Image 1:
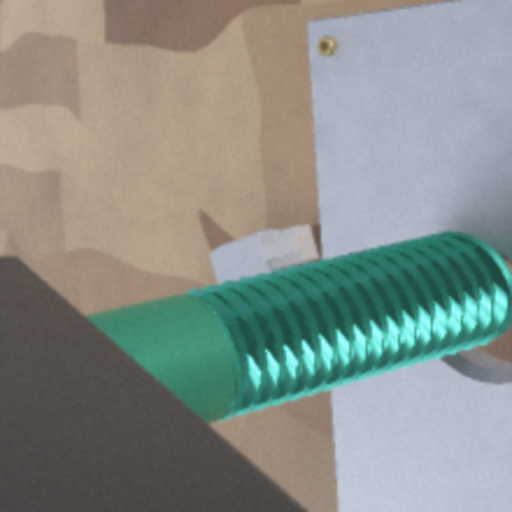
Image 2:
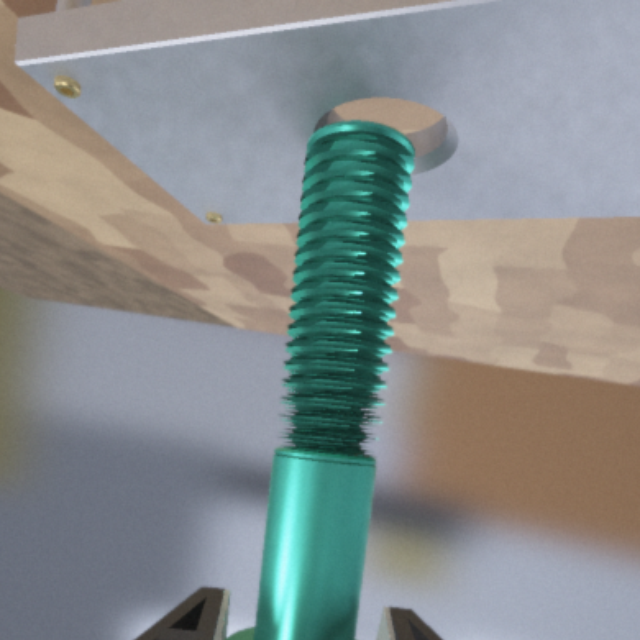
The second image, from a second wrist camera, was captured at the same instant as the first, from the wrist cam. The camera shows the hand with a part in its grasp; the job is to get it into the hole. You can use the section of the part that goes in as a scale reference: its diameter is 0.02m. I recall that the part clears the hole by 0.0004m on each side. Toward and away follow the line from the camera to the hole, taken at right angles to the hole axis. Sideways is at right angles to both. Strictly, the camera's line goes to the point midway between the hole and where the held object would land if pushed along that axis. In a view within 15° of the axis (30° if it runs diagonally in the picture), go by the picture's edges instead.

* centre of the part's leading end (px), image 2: [360, 148]
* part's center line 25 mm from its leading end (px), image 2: [344, 292]
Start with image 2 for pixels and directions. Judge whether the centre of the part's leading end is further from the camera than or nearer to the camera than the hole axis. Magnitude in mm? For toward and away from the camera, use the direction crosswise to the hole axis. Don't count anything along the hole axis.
2.2 mm further
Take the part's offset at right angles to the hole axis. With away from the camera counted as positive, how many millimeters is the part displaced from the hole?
2.2 mm
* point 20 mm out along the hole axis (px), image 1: [385, 337]
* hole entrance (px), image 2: [384, 142]
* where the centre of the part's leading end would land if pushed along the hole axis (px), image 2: [361, 146]
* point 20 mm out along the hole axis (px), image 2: [370, 260]
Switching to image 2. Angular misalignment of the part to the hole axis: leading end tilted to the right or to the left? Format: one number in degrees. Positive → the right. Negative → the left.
0
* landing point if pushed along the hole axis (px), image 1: [466, 285]
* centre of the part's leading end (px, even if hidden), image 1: [465, 286]
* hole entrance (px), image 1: [473, 312]
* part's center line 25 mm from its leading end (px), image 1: [351, 315]
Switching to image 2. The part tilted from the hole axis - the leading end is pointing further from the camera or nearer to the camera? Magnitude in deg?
1° nearer
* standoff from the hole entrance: 0.3 mm
